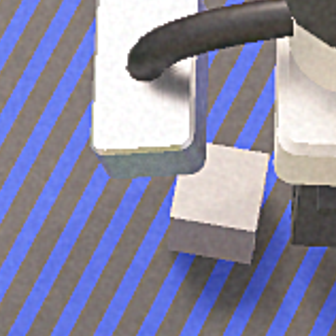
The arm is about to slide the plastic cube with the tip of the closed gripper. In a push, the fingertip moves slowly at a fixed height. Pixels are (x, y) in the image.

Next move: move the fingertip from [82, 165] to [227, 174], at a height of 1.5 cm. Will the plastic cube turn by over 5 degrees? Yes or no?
Yes
